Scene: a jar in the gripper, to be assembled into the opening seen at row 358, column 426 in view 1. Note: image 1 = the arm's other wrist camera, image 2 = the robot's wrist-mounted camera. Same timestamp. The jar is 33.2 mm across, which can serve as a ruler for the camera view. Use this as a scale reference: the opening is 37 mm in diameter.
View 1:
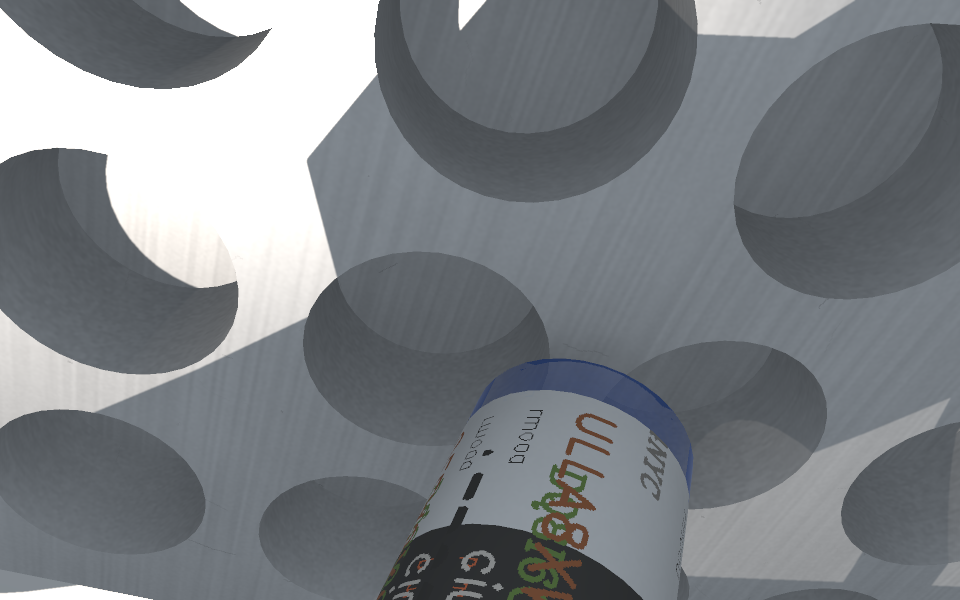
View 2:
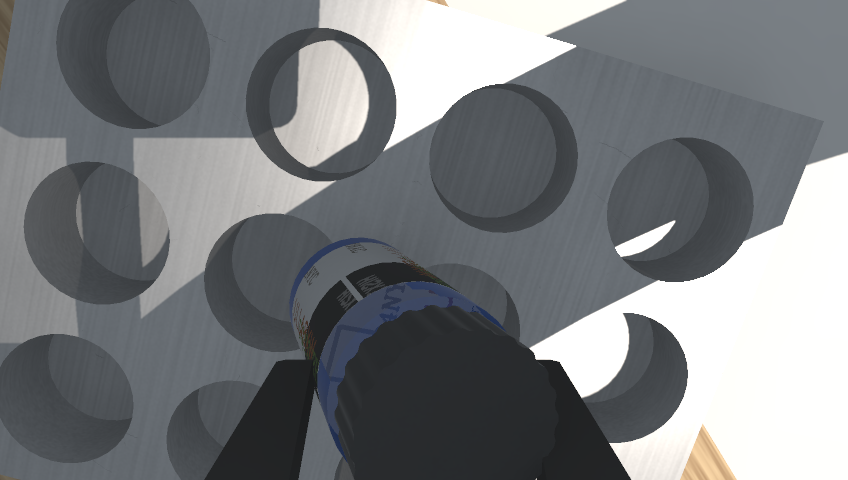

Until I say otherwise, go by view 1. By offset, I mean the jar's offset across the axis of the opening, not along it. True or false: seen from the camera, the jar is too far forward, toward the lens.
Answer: False

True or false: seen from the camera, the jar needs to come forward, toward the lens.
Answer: True

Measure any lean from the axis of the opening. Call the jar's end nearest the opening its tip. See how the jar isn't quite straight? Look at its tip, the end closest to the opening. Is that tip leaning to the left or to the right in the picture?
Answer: Right

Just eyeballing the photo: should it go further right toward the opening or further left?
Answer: It should go further left.
